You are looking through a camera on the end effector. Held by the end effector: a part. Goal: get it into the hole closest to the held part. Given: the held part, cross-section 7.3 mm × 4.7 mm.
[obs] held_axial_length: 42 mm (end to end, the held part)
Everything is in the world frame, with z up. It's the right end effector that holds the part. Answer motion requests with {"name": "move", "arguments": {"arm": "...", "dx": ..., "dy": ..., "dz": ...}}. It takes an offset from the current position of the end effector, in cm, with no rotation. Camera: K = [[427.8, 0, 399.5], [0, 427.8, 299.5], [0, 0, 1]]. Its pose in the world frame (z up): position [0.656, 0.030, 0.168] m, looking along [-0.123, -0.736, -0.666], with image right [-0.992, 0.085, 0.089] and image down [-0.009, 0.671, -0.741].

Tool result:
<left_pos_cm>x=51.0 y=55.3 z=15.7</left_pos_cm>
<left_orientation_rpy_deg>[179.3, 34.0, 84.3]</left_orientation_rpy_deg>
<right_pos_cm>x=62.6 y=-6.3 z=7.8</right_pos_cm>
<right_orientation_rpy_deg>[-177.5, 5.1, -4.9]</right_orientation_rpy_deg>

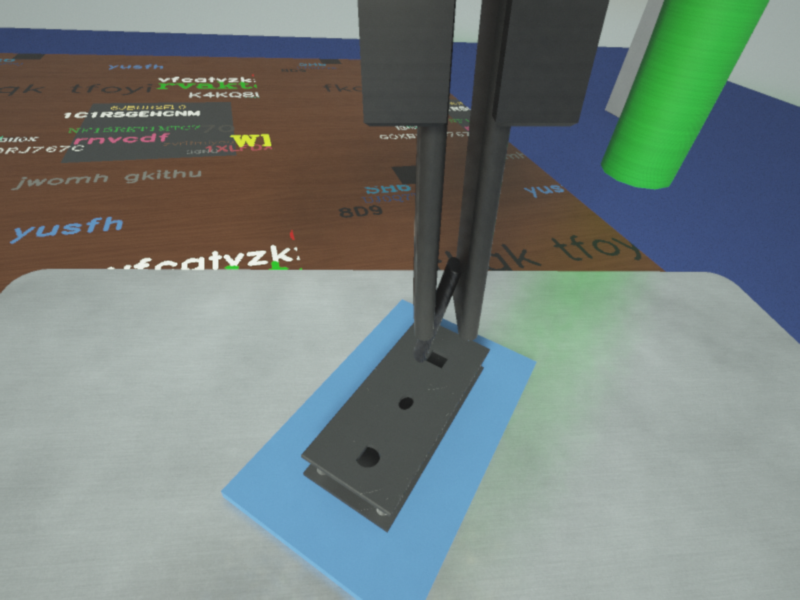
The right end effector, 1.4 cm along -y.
{"name": "move", "arguments": {"arm": "right", "dx": 0.0, "dy": -1.4, "dz": 0.0}}

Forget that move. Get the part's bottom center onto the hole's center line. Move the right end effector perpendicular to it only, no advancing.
{"name": "move", "arguments": {"arm": "right", "dx": 0.1, "dy": -0.4, "dz": 0.0}}
